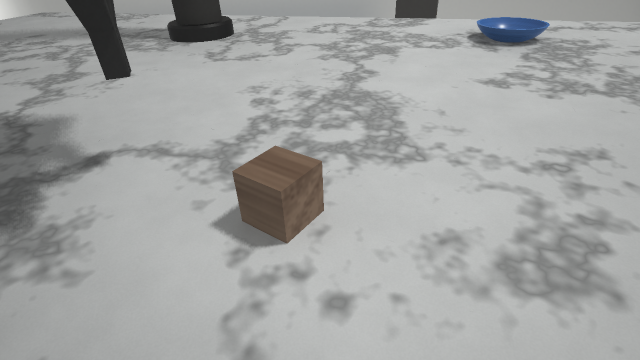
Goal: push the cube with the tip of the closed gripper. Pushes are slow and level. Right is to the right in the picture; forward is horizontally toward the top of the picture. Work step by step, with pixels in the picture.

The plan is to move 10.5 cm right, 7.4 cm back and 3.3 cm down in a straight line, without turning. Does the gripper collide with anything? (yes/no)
Path of the gripper's tip: (119, 74) to (318, 202)
Height above the table: 5.1 cm to 1.8 cm
After 9.8 cm, a finger hits the cube at (268, 159).
Answer: yes
